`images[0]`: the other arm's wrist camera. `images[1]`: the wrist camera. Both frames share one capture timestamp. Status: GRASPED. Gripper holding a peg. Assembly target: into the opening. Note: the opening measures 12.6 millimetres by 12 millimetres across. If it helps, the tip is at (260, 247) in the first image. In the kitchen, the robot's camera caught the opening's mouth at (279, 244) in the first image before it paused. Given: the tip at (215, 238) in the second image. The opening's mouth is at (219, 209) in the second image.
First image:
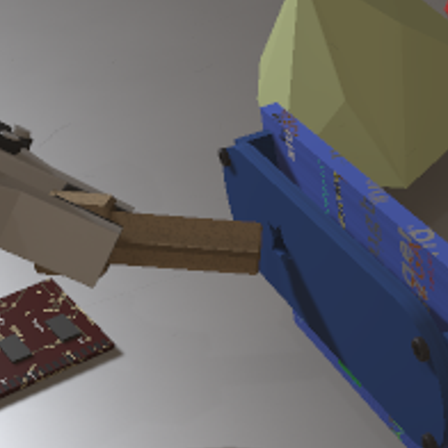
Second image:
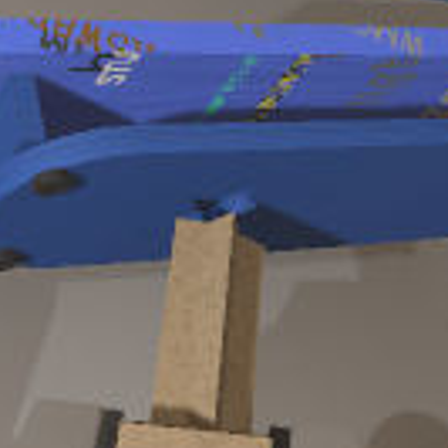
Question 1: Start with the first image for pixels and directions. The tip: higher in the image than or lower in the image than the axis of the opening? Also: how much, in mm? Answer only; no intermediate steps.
higher, 1 mm
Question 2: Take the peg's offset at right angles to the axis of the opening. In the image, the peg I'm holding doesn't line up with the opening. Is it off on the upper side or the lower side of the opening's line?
upper
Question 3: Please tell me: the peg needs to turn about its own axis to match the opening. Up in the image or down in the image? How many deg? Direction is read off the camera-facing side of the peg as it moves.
down, 18 deg
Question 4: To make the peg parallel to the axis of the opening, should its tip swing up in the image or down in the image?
up
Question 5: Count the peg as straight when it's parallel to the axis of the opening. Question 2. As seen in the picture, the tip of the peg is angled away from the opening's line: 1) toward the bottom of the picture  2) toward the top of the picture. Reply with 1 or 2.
1
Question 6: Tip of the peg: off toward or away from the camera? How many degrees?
Toward, 15°
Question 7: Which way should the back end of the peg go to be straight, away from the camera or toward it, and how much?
Toward the camera, 15 degrees.
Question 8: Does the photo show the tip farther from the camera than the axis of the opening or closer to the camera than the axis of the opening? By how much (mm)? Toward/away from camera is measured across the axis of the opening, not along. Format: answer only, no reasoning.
farther, 1 mm
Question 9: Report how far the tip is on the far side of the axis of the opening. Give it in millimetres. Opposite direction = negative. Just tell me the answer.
1
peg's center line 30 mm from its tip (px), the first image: (126, 237)
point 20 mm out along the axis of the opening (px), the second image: (256, 355)
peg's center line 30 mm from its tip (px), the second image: (194, 436)
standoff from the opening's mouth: 4 mm
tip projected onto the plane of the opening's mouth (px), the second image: (208, 210)
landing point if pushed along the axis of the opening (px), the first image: (276, 242)
